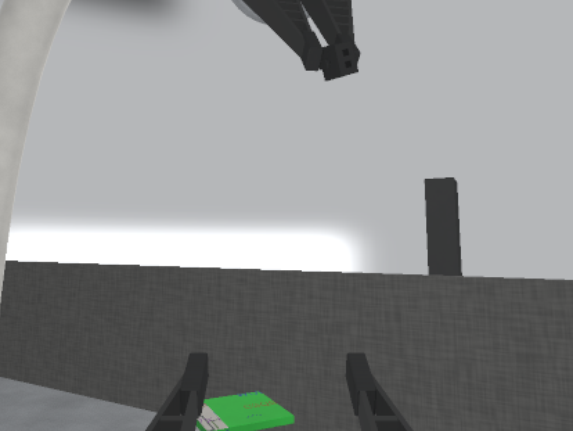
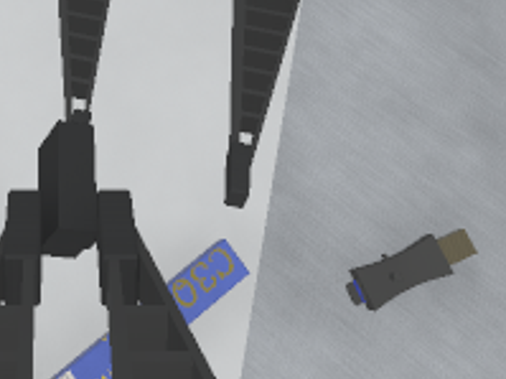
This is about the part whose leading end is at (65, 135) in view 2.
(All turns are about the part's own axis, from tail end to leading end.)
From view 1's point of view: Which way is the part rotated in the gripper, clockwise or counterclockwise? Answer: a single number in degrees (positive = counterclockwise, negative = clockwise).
18
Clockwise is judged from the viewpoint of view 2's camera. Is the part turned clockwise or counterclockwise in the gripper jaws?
clockwise
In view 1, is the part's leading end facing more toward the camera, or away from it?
toward
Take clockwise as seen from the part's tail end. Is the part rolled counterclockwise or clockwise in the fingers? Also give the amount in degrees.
18° clockwise
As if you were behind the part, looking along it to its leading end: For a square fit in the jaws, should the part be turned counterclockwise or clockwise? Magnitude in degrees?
18° counterclockwise
